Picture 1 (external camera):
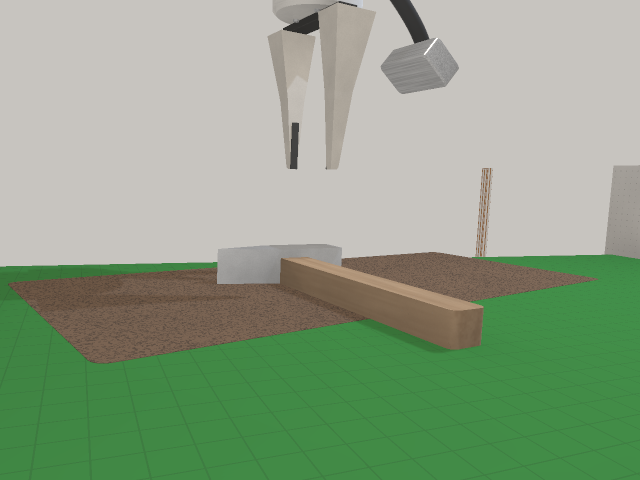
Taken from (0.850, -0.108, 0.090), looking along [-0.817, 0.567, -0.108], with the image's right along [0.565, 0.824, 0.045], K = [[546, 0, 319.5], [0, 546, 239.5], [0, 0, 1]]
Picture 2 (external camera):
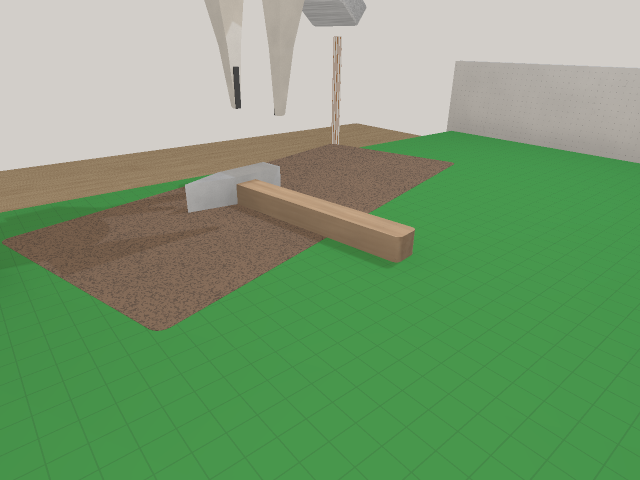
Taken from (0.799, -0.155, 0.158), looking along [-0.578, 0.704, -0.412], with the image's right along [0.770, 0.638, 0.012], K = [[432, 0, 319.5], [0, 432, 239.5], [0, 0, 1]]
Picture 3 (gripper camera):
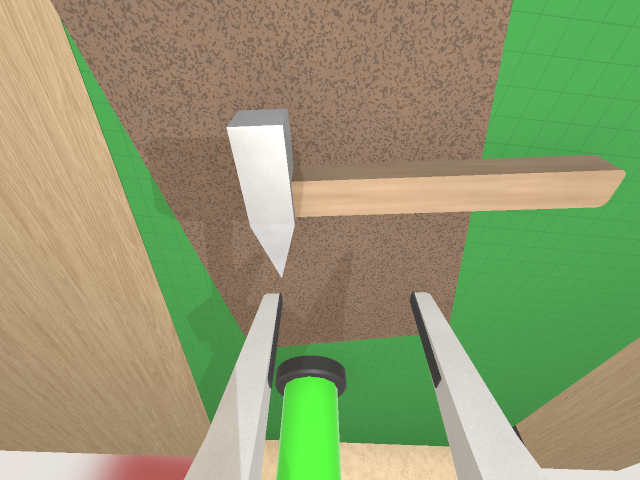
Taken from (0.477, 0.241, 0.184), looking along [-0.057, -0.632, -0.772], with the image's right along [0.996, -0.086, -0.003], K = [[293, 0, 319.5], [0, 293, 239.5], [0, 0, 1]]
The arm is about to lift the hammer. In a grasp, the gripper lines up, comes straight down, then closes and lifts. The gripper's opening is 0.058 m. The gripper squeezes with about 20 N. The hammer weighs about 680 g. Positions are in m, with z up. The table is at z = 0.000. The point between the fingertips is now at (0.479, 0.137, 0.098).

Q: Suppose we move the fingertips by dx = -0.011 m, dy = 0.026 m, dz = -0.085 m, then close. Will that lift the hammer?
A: No.

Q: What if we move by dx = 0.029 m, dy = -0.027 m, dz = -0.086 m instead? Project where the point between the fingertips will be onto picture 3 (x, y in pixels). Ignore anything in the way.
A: (379, 226)

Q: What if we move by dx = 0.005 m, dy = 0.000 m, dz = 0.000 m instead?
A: (358, 296)

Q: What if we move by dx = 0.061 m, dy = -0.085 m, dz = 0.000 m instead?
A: (448, 379)

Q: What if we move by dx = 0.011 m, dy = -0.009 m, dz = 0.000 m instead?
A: (369, 307)
